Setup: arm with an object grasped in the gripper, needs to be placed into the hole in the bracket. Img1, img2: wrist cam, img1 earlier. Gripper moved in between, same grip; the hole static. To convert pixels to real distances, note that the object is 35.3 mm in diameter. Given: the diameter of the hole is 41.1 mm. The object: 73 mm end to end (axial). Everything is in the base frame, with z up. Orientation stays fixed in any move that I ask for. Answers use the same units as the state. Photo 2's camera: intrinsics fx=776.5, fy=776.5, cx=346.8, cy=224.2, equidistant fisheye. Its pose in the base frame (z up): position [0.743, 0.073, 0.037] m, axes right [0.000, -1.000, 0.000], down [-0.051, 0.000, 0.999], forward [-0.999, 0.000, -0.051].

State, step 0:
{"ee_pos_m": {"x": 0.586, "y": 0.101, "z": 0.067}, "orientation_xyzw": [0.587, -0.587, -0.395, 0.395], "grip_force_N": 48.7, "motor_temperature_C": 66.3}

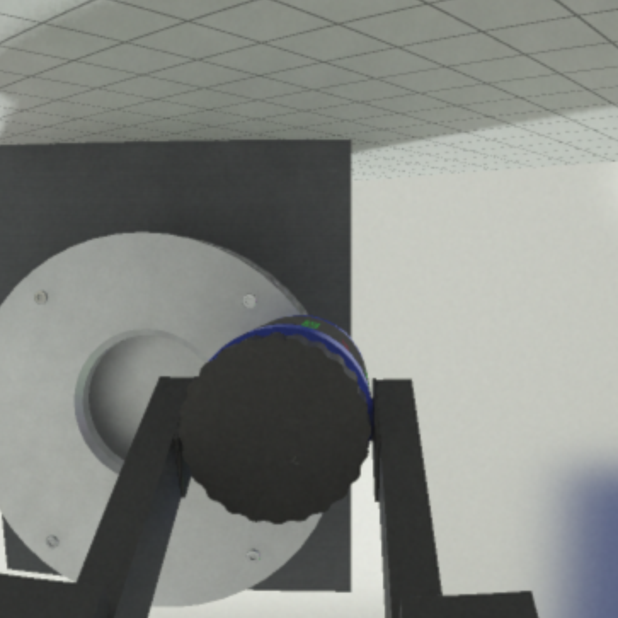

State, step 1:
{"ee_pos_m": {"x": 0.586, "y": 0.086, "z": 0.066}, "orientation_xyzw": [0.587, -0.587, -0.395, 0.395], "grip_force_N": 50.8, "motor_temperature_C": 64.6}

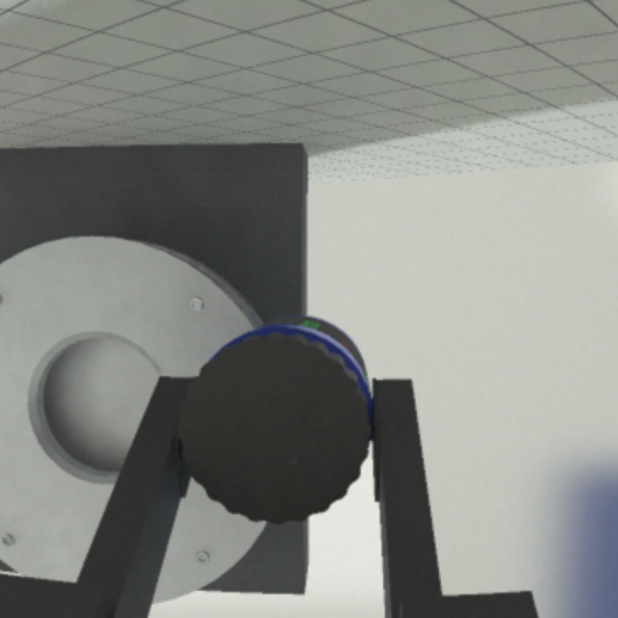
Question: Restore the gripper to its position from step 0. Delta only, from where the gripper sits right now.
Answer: {"x": 0.000, "y": 0.015, "z": 0.001}
